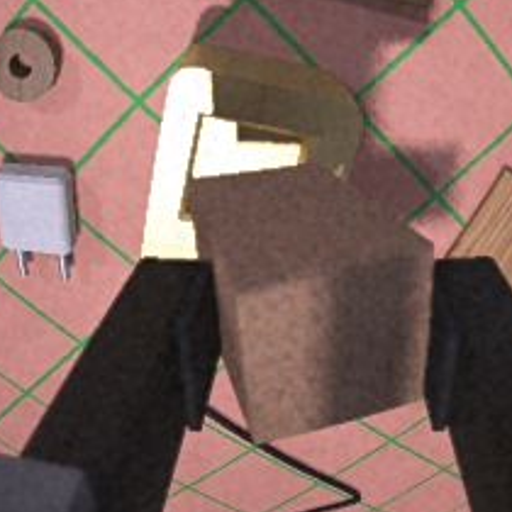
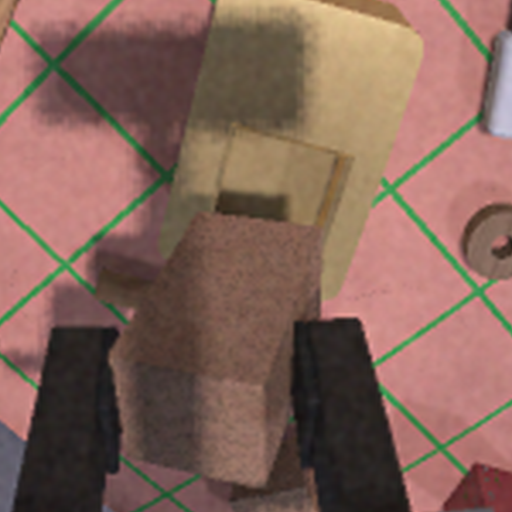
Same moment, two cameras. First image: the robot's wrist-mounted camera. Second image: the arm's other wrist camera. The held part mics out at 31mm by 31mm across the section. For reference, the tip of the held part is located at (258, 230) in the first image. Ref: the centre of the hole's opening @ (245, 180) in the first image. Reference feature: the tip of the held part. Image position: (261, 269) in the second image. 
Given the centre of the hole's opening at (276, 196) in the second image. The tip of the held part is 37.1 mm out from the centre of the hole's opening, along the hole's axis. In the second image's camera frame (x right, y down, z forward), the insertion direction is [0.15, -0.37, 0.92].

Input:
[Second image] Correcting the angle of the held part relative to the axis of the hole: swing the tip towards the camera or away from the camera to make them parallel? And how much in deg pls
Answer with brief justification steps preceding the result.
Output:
Tip at (261, 269)
50 mm back along its center line: (195, 412)
If it were straight, that would be at (249, 393)
The difference has a component of 28.5 px away from the camera
At about 3.85 px/mm, that's 28.5 / 3.85 = 7.4 mm
Its tail end leans asin(7.4 / 50) = 9° that way, so its tip points towards the camera
Final answer: 9° away

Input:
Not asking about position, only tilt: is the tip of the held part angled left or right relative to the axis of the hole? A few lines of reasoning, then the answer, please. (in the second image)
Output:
Tip at (261, 269)
50 mm back along its center line: (195, 412)
If it were straight, that would be at (249, 393)
The difference has a component of 53.8 px left
At about 5.04 px/mm, that's 53.8 / 5.04 = 10.7 mm
Its tail end leans asin(10.7 / 50) = 12° that way, so its tip points right
Final answer: Right

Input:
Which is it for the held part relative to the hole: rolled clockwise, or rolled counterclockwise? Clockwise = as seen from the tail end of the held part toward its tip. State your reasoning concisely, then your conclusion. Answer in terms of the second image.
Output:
Across its tip, its midline runs from (204, 261) to (319, 277)
Matched to the hole, that would run from (205, 248) to (317, 290)
So it's rolled about 15° counterclockwise
Final answer: Counterclockwise

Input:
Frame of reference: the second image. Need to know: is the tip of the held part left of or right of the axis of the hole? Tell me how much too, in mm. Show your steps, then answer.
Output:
Tip at (261, 269), hole at (276, 196)
Gap along the axis ≈ 37.1 mm
Pushed straight in, it lands at (266, 207)
Its miss has a component of 9.5 px left
Scale that way ≈ 3.42 px/mm
Offset = 9.5 / 3.42 = 2.8 mm
Final answer: 2.8 mm left

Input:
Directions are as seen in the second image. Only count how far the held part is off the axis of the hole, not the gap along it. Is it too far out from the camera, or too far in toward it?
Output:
Too far out from the camera, 3.8 mm.

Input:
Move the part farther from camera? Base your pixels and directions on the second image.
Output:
No

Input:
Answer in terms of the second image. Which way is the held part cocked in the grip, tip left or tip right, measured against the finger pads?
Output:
Right

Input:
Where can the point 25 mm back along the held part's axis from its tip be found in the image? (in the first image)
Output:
(288, 274)

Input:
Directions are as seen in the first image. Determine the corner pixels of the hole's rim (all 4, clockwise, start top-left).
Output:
(203, 118), (311, 142), (285, 235), (183, 216)

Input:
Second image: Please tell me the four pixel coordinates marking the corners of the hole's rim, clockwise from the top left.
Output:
(236, 130), (346, 160), (313, 258), (208, 230)

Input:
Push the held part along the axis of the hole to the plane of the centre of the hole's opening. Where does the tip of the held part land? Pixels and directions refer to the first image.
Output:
(255, 168)

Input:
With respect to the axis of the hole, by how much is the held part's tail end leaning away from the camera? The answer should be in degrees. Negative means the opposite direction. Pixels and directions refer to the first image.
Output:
-8

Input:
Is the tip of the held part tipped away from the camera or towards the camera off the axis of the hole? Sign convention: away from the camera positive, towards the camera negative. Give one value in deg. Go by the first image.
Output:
8

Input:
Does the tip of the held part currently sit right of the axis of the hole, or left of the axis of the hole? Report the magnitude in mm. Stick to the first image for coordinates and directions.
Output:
2.9 mm right

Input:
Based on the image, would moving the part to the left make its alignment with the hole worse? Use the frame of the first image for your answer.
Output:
No
